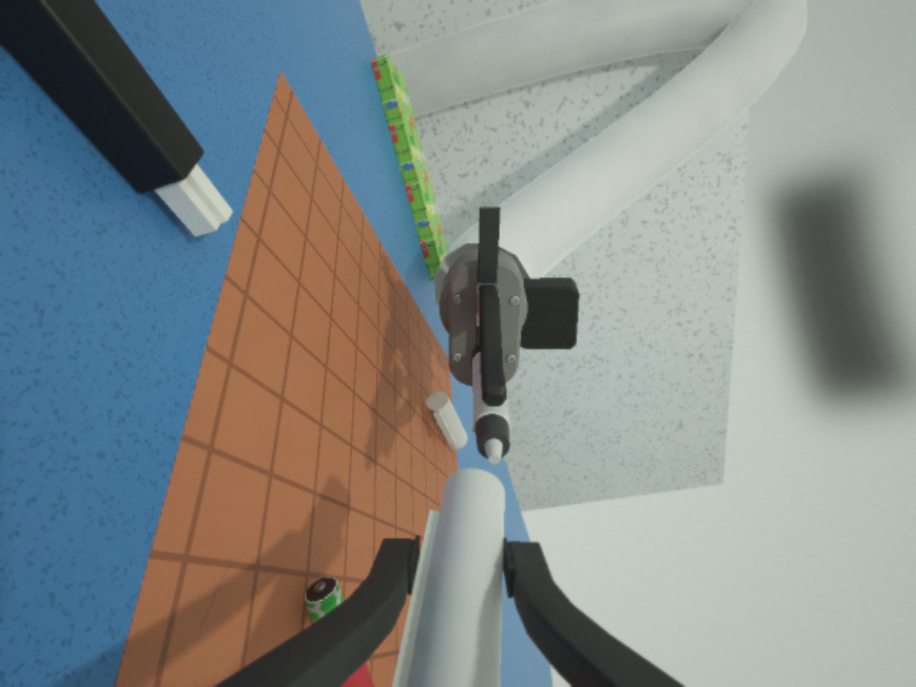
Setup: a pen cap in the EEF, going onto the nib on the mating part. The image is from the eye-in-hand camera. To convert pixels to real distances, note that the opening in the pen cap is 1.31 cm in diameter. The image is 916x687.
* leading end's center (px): [473, 491]
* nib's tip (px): [494, 459]
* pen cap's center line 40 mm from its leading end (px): [457, 644]
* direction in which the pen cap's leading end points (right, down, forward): [0.12, -0.45, 0.89]
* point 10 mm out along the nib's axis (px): [496, 481]
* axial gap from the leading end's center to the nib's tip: 20.5 mm
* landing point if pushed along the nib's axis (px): [473, 444]
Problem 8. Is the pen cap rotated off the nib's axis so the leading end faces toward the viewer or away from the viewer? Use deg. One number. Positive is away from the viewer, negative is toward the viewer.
-1.7
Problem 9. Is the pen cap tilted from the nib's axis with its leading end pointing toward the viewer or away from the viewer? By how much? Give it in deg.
toward, 1.7°
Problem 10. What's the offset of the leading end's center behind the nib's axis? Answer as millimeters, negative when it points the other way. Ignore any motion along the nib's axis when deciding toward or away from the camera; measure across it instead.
-6.5
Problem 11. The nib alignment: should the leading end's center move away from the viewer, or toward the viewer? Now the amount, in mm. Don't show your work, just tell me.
away, 6.5 mm
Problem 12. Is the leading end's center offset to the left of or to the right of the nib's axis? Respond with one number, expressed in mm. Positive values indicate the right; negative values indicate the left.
-6.6
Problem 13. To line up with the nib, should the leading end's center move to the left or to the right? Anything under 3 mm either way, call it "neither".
right
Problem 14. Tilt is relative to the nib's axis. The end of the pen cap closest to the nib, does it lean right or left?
It leans right.
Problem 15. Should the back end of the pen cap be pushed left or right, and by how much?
Right, 5.4°
